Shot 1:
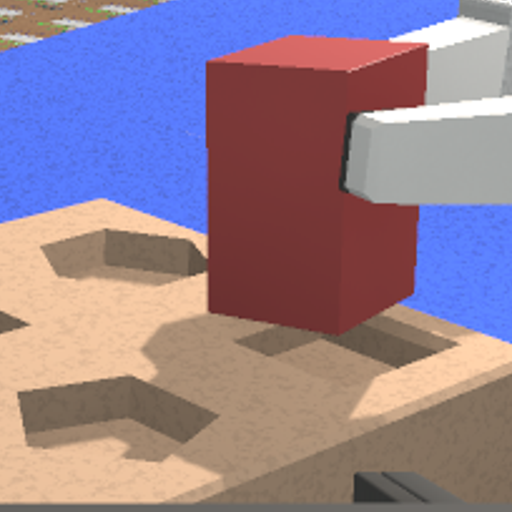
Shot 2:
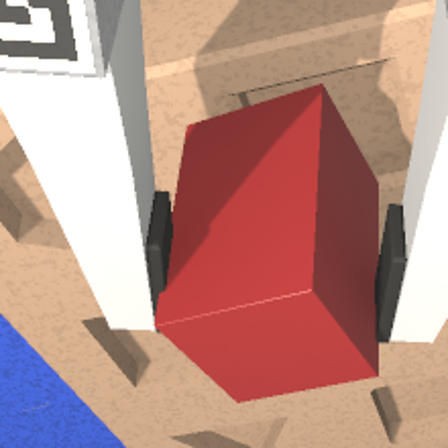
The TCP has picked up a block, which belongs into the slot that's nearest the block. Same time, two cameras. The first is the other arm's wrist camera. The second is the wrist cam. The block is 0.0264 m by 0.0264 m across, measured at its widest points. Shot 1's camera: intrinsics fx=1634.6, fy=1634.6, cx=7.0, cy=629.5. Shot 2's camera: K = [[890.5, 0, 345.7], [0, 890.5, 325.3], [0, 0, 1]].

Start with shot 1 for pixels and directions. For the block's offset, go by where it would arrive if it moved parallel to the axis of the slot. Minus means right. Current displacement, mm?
4.9 mm

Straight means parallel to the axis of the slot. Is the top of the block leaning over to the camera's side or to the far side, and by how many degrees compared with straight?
To the far side, 2 degrees.

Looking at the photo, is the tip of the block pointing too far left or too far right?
It's pointing too far right.

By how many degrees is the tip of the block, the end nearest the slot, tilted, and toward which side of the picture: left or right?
5° to the right

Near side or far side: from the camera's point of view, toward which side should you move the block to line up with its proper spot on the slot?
Near side

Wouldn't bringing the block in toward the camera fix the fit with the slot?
Yes

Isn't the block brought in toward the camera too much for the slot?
No
